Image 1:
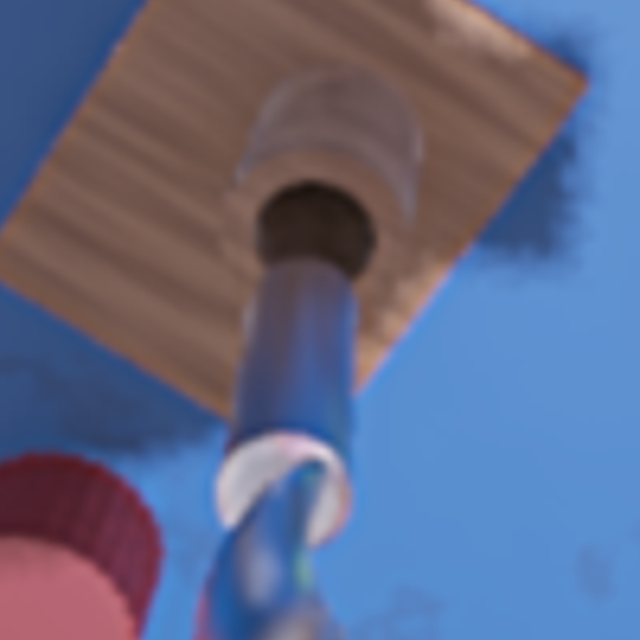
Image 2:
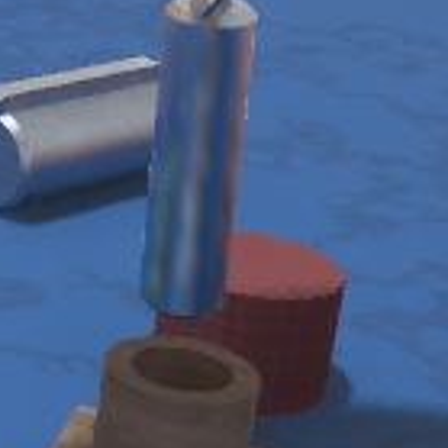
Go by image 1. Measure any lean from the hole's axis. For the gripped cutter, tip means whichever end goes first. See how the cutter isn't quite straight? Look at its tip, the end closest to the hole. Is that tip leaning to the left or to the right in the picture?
Left

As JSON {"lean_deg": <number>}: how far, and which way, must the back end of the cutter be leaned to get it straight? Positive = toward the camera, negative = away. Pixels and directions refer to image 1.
{"lean_deg": -4}

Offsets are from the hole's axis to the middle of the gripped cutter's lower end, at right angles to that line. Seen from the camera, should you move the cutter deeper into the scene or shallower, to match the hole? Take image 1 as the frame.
Shallower

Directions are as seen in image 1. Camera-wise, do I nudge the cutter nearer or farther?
nearer

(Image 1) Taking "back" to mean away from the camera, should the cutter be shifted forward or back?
forward
